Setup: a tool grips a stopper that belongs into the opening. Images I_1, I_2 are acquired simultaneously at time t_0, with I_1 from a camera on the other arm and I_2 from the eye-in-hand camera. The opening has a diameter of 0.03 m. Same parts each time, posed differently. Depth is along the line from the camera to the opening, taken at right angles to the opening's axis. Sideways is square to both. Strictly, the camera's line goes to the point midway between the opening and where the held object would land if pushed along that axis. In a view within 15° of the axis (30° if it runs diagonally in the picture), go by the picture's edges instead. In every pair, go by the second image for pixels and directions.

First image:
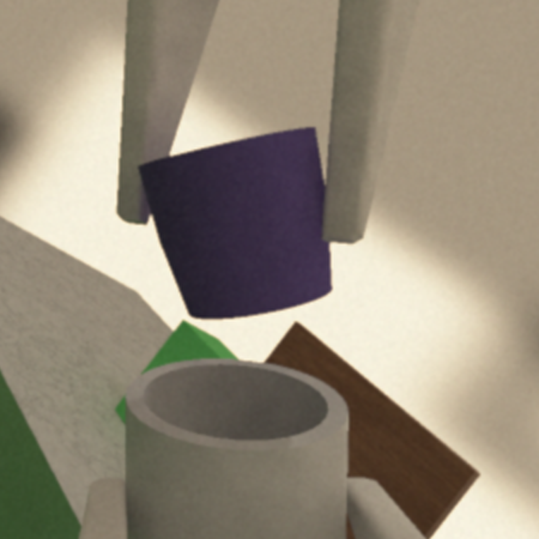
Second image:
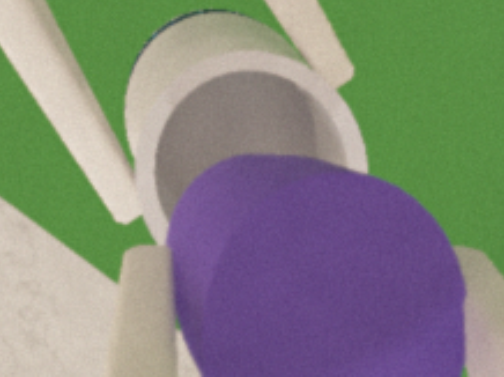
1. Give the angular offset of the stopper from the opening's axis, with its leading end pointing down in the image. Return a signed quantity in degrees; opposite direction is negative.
0
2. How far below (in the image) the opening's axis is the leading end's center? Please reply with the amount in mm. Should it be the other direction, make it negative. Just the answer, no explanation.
6.9
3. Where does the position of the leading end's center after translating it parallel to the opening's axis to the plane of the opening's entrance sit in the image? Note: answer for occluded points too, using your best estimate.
[240, 218]

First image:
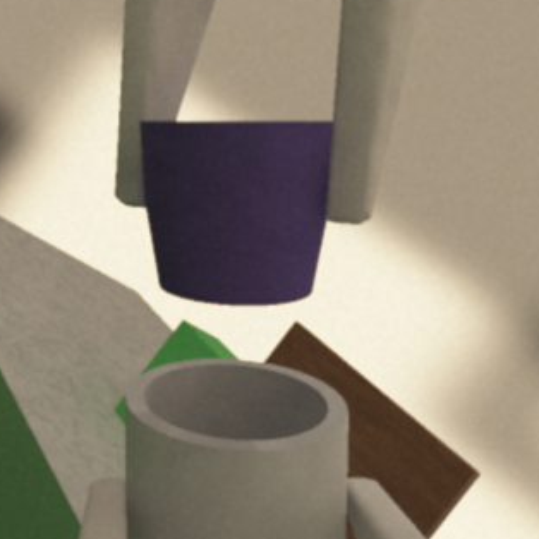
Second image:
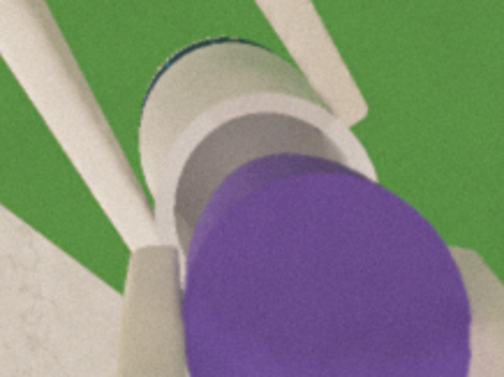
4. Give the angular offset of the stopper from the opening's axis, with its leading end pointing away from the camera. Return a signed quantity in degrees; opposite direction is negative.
0
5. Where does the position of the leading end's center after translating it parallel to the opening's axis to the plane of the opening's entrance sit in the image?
[269, 210]
